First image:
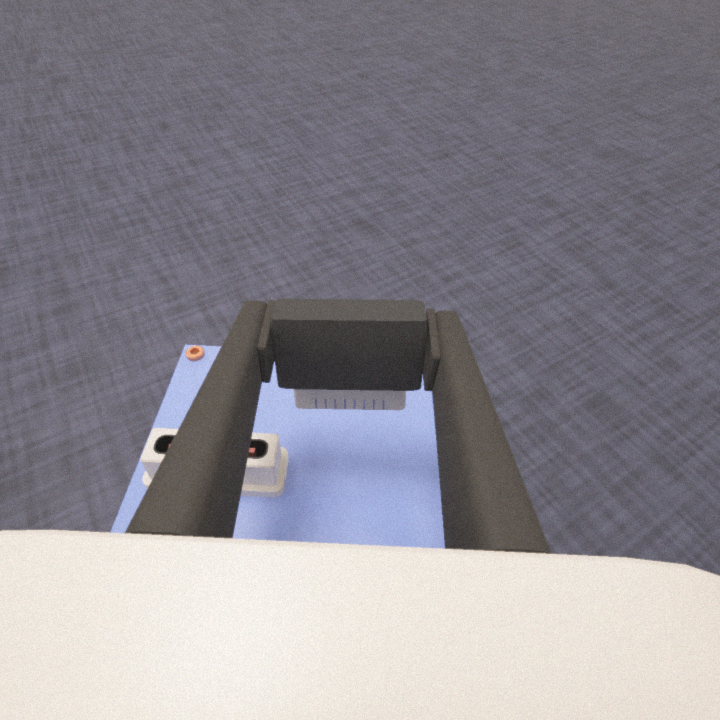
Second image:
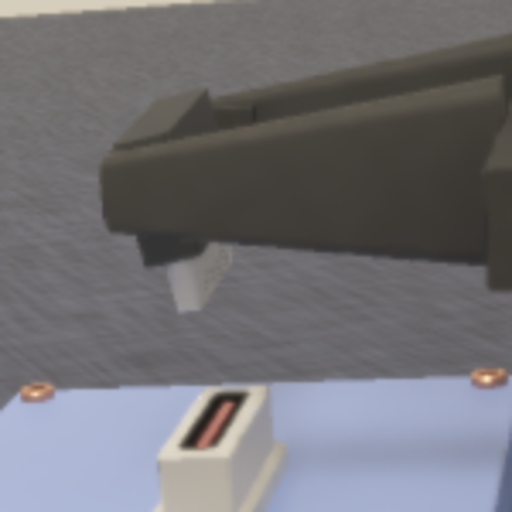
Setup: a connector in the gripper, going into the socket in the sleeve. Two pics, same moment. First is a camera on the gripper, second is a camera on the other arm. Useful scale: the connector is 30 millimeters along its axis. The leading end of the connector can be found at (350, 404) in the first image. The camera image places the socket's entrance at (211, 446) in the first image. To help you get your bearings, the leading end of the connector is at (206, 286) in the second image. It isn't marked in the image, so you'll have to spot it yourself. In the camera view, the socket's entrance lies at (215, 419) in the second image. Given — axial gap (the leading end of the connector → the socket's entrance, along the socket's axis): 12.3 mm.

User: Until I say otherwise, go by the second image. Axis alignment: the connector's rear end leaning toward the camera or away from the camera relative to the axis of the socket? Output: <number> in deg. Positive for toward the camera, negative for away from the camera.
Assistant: 1

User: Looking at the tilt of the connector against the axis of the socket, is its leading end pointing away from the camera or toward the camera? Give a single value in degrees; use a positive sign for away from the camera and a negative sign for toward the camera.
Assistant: 1

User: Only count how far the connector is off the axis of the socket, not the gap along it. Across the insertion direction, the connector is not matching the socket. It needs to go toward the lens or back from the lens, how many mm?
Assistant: Toward the lens, 39.0 mm.

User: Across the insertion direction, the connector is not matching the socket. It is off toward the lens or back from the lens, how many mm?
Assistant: Back from the lens, 39.0 mm.

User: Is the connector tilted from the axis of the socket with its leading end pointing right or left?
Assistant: right
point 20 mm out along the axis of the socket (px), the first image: (197, 402)
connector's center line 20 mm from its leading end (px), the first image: (349, 344)
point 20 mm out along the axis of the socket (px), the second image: (204, 293)
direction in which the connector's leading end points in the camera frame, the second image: [0.28, 0.91, 0.30]
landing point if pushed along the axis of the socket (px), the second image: (212, 355)
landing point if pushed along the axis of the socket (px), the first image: (348, 430)

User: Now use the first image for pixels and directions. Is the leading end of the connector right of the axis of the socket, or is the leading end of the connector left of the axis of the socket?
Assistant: right

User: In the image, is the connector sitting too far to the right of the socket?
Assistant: Yes
